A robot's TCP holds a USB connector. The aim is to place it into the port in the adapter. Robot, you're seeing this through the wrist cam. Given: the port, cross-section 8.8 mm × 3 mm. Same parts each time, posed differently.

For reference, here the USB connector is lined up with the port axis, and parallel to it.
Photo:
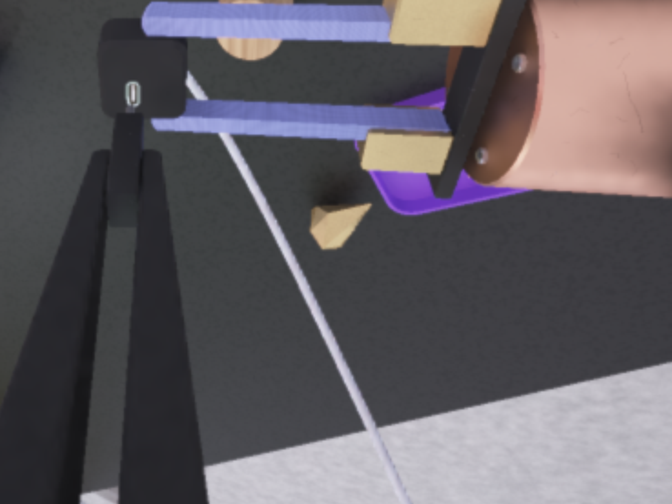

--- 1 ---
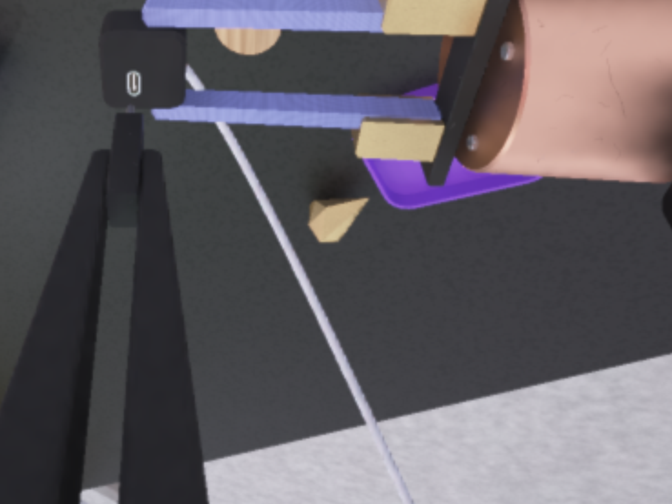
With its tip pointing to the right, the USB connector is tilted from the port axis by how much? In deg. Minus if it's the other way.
0

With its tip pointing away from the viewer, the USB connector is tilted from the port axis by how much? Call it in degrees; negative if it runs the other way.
0

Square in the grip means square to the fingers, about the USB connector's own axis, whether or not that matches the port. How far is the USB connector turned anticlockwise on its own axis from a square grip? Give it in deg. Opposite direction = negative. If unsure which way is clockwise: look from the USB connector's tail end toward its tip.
0

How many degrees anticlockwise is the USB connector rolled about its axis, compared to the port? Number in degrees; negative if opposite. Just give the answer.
0

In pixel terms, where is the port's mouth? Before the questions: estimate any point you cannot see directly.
(133, 83)

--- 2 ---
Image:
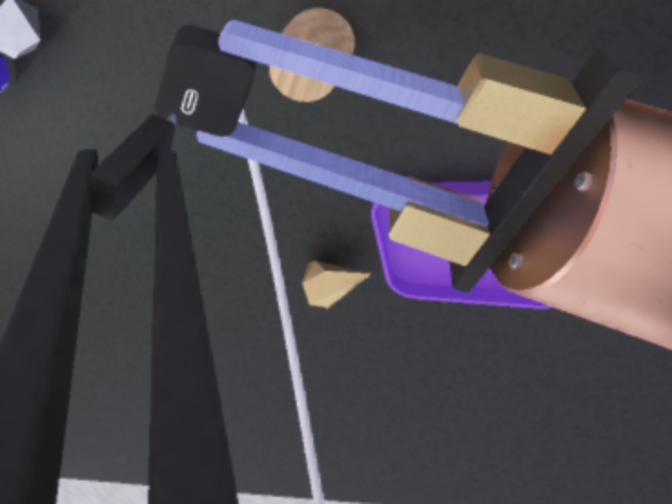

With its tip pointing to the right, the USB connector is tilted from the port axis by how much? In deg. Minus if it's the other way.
+17

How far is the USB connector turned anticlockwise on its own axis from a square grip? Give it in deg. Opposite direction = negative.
-7

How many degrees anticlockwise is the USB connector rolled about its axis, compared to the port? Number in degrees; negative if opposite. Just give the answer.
+6

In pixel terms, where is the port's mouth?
(189, 101)

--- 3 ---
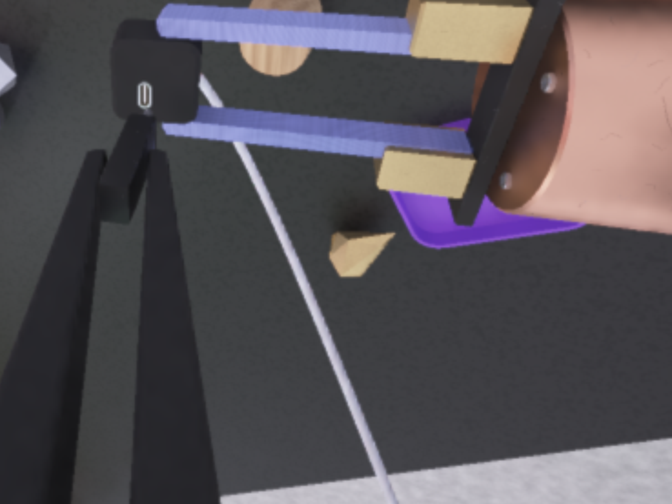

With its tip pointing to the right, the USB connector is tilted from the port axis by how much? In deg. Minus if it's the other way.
+7

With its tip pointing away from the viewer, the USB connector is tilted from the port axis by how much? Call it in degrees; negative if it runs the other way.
+2

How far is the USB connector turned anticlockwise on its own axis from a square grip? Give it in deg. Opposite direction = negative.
0

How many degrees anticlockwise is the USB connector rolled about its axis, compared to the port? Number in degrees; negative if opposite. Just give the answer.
+1

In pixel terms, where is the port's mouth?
(144, 95)

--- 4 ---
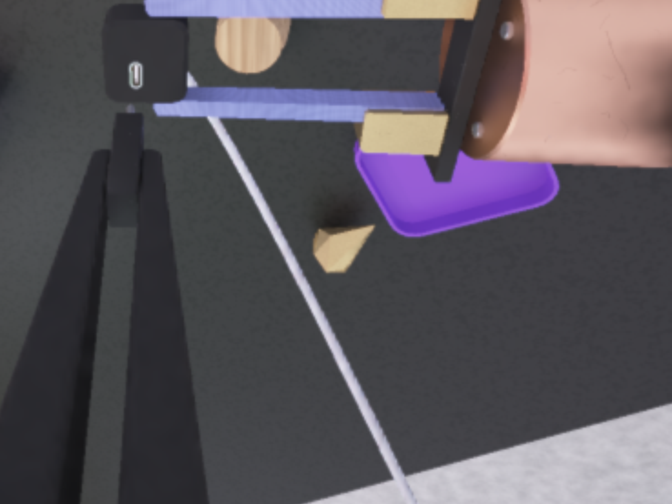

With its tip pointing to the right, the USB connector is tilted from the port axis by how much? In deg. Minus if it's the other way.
-1

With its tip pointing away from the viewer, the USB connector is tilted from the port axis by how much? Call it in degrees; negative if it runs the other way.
-6

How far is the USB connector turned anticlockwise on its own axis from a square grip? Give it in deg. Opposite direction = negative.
0

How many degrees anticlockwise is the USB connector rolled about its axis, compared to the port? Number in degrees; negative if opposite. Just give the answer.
0

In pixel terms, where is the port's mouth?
(136, 75)

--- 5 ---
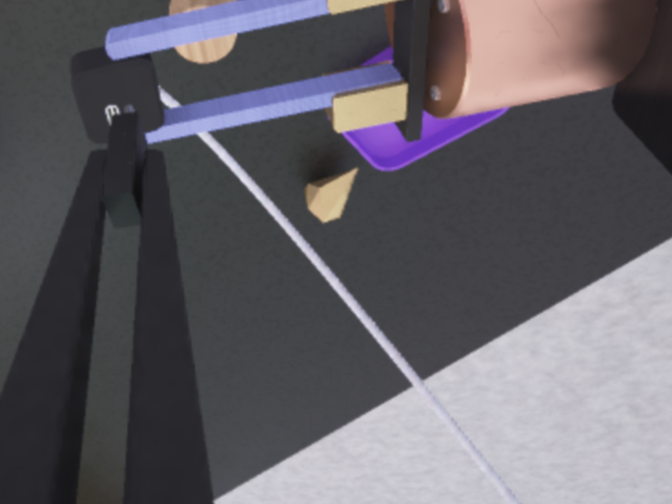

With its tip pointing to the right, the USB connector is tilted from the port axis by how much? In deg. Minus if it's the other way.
+11

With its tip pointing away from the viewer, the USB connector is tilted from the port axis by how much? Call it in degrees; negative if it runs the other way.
-2

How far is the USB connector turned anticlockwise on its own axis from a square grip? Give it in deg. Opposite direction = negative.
+12

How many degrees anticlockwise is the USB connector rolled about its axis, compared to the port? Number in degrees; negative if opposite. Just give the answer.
+3

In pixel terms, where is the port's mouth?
(113, 116)
